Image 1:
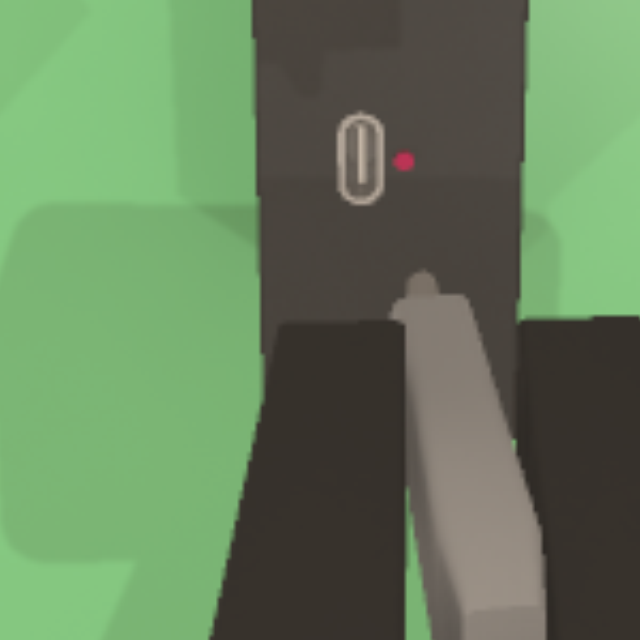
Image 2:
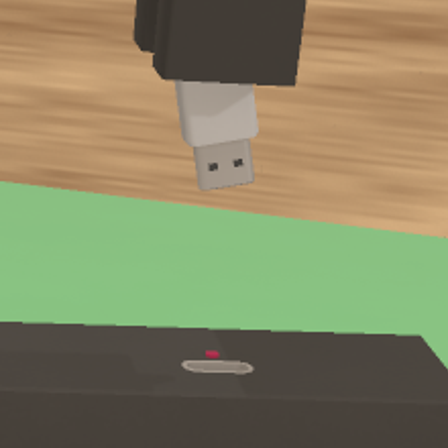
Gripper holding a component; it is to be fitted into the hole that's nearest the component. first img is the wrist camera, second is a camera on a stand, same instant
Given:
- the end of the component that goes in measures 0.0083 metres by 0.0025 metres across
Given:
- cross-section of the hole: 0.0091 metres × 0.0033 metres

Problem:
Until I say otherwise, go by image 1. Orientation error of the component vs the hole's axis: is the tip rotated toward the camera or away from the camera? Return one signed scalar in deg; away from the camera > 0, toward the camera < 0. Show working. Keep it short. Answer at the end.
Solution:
If it were straight, the component would be seen about 36° from end-on
It's seen about 25° from end-on
Its rear end leans 36 - 25 = 11° toward the camera, so its tip points away from the camera
Final answer: 11
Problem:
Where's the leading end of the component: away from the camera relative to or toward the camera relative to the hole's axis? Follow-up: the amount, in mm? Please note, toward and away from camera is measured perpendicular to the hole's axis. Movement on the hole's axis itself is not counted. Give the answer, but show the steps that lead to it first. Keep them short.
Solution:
Image 1: tip at (421, 317), hole at (360, 159)
Image 2: tip at (226, 185), hole at (217, 366)
Let g be the gap along the axis, d the offset away from image 1's camera, and s the offset to the right in image 1
s ≈ 6.0 mm
In image 1 it looks 12.9 mm out along the axis: 0.51 g + 0.86 d - 0.03 s = 12.9
In image 2 it looks 26.0 mm out along the axis: 0.94 g + 0.07 d + 0.34 s = 26.0
Solving: g = 25.5 mm, d = 0.1 mm
Final answer: 0.1 mm away
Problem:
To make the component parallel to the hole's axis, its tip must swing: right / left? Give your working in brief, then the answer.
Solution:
Tip at (421, 317)
30 mm back along its center line: (467, 513)
If it were straight, that would be at (425, 595)
The difference has a component of 40.1 px right
At about 14.96 px/mm, that's 40.1 / 14.96 = 2.7 mm
Its rear end leans asin(2.7 / 30) = 5° that way, so its tip points left
Final answer: right
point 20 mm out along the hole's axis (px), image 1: (353, 276)
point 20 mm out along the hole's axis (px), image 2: (229, 234)
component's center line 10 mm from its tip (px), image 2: (217, 118)
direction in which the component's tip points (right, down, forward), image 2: [0.15, 0.97, 0.16]
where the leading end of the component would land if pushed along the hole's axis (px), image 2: (211, 351)
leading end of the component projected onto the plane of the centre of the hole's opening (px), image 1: (419, 161)
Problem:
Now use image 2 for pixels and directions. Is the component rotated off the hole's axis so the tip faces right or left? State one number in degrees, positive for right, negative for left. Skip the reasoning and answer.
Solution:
12
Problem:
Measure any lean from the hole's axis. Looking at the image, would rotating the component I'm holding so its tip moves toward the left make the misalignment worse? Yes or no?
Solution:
No
